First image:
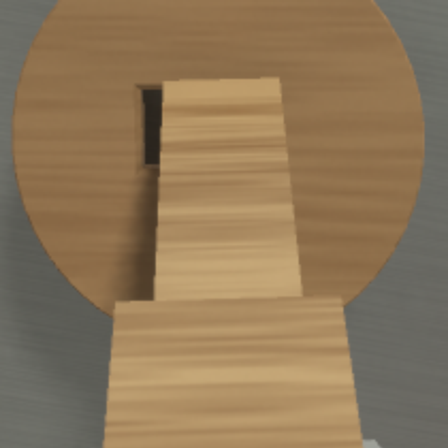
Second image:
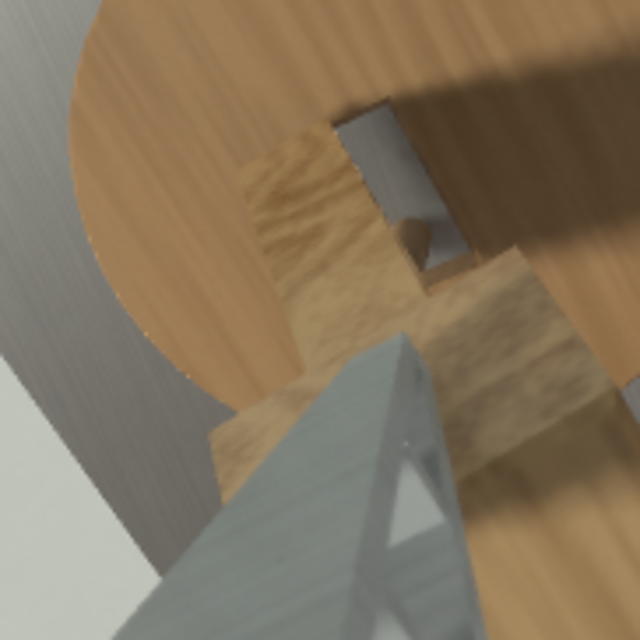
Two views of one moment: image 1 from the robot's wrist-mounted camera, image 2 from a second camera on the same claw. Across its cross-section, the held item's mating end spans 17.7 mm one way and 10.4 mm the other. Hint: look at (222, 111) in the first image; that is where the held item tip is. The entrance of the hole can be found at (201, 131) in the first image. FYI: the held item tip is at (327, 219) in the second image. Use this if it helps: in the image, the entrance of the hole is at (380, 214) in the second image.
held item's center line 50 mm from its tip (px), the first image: (228, 286)
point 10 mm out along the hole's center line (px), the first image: (198, 139)
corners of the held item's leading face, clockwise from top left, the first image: (163, 80), (279, 77), (279, 141), (167, 144)
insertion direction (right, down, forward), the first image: [0.02, -0.39, 0.92]
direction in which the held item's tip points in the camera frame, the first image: [-0.03, -0.67, 0.75]
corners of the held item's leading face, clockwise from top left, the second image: (235, 172), (326, 116), (415, 266), (328, 319)
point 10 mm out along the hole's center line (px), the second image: (368, 260)
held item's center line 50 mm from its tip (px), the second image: (402, 381)
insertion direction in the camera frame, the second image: [0.06, -0.59, 0.80]
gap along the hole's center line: 5 mm
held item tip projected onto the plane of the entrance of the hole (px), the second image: (333, 199)
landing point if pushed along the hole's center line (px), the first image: (223, 108)
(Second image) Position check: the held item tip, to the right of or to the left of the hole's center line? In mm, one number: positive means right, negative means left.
-5
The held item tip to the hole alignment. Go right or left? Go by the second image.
right
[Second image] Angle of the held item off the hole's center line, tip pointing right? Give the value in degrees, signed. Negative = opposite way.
-11.2
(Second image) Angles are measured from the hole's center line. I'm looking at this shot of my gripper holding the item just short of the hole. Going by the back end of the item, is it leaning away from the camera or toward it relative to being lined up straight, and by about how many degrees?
Toward the camera, 15.4°
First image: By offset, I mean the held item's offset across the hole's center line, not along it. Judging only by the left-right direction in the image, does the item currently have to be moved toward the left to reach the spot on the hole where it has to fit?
Yes
